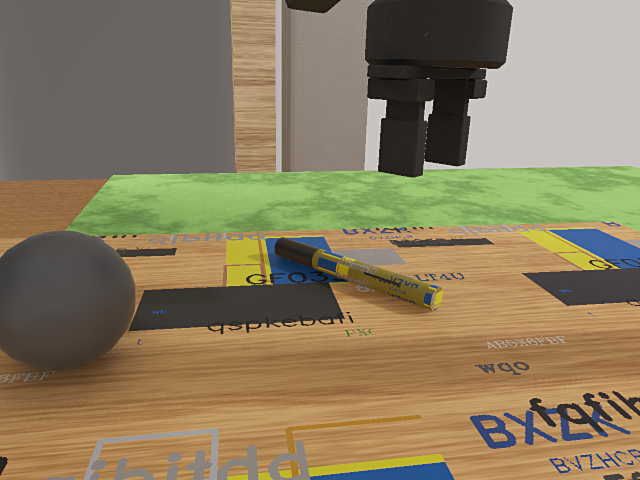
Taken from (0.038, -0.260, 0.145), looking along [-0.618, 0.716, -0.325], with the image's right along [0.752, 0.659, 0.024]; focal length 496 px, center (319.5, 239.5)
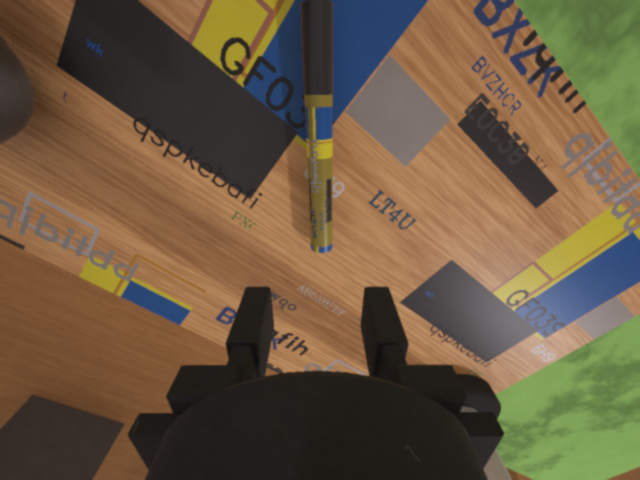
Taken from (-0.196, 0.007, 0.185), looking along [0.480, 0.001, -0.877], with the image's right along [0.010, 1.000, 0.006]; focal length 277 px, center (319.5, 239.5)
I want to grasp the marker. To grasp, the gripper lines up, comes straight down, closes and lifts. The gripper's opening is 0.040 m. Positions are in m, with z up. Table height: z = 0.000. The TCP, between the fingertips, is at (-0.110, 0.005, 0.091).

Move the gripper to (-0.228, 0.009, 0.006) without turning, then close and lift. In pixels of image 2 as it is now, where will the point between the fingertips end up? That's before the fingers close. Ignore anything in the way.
(320, 17)

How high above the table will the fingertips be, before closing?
0.006 m

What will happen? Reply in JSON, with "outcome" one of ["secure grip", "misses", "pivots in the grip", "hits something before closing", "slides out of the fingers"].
{"outcome": "secure grip"}

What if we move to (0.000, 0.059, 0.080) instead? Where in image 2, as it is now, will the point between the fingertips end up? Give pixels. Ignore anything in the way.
(400, 420)

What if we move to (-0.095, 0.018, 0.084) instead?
(344, 321)

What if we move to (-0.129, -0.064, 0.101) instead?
(134, 291)

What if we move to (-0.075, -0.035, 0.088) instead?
(241, 356)
